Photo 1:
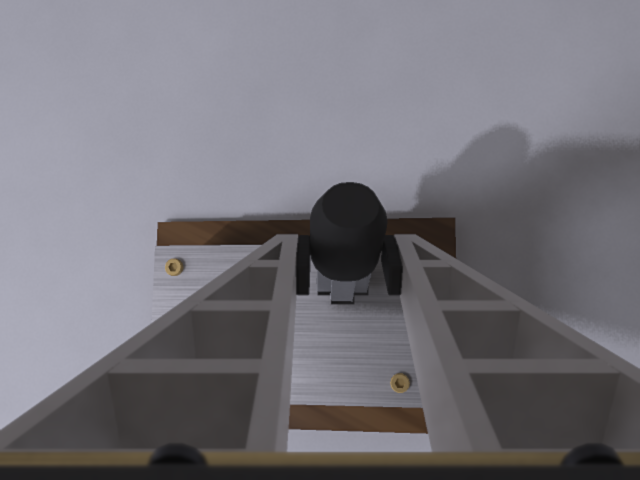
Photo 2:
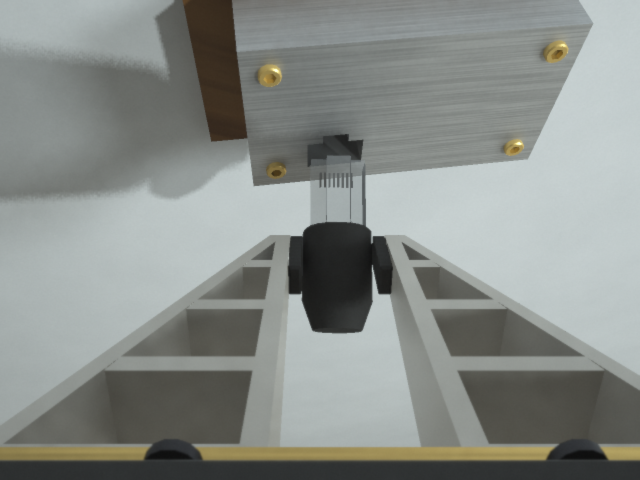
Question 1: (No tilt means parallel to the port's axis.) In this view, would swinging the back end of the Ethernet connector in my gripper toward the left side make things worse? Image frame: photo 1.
No

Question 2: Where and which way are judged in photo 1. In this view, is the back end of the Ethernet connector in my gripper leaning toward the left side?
No

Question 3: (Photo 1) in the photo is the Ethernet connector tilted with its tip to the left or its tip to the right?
left

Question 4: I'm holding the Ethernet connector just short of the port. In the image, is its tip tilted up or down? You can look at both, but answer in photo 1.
Down
